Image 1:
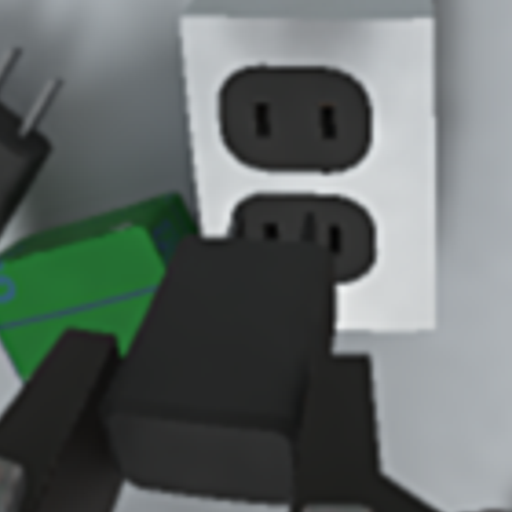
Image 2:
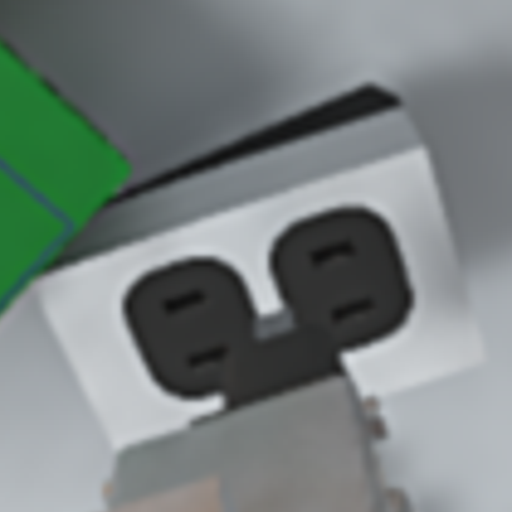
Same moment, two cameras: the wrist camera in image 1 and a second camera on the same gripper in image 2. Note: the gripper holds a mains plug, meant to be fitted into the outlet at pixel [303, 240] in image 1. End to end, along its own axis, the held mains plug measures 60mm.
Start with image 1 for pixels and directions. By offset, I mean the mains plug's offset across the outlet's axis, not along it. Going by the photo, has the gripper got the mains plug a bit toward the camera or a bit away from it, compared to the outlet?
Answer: A bit toward the camera, 16 mm.

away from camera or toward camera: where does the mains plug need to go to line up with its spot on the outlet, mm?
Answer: away from camera, 16 mm

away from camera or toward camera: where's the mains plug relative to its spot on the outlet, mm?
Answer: toward camera, 16 mm

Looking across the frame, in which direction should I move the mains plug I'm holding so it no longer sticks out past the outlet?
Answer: To the right.
